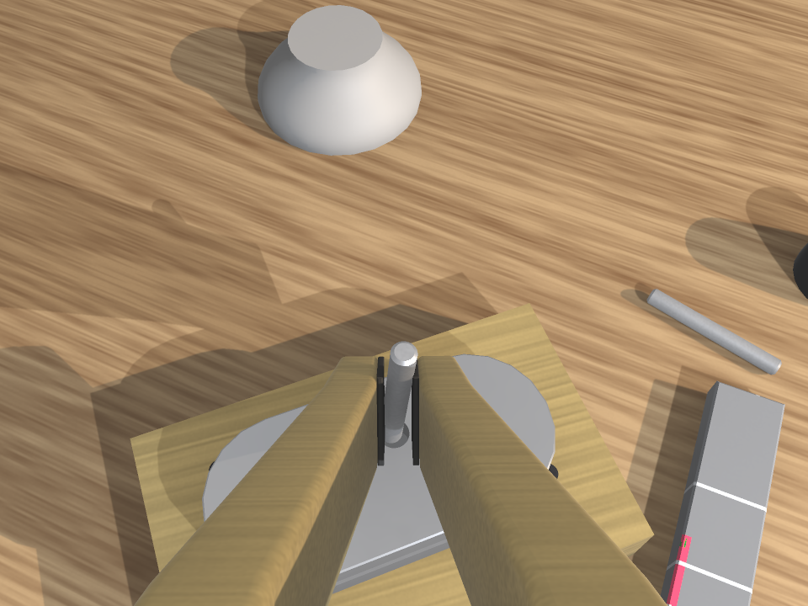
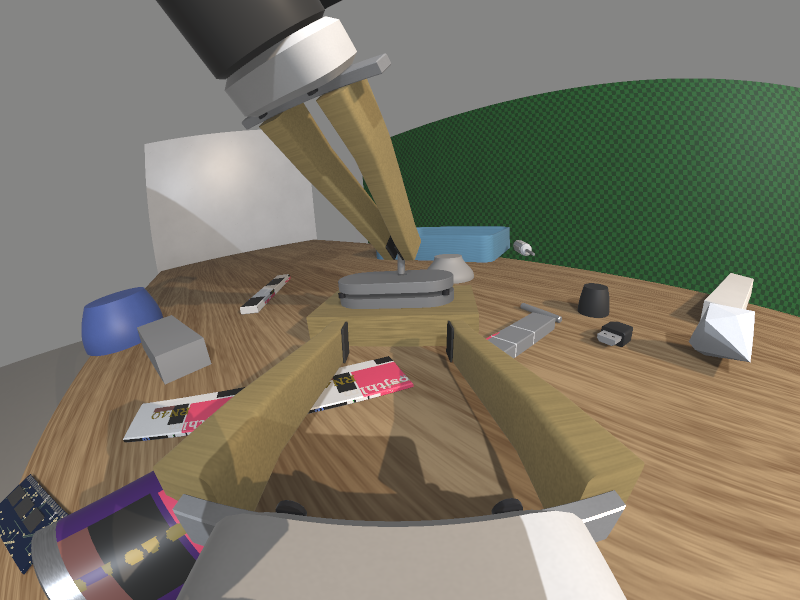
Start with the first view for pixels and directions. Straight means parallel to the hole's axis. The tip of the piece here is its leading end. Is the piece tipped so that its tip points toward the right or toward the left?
Its tip points toward the left.
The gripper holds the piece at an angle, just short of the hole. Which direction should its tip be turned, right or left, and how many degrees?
Right, 4 degrees
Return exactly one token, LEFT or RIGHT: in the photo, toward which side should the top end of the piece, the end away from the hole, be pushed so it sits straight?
LEFT
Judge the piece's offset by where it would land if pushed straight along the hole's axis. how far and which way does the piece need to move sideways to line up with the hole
1 mm right
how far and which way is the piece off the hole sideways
1 mm left
